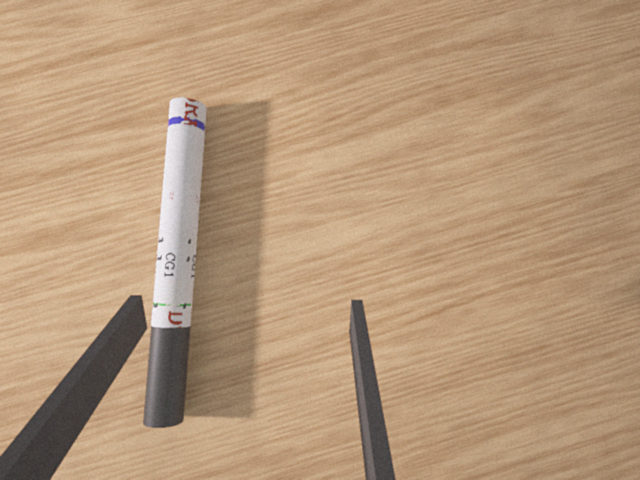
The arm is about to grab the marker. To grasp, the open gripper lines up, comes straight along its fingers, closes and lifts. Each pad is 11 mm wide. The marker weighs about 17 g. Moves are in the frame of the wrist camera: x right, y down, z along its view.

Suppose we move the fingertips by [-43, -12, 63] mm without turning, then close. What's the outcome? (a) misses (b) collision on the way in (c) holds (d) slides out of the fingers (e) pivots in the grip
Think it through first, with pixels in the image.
Open fingertips: [109, 259] and [241, 261]
Their height above the table: 10 mm
Way in: clear.
The fingers overlap it by 10 mm from their tips.
Width at the pads: 15 mm
Once gripped, the pads press on it head-on.
Weight: about 17 g
Center of mass: [176, 257]
The pads can hold that.
Answer: c

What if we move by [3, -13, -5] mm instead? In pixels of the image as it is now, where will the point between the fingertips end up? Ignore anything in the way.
[255, 269]

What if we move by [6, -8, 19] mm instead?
[276, 278]

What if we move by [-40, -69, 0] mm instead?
[108, 69]

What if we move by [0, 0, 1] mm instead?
[248, 311]

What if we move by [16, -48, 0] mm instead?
[303, 142]

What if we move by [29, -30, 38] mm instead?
[342, 213]

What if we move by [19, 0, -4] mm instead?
[313, 315]

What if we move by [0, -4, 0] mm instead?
[248, 296]
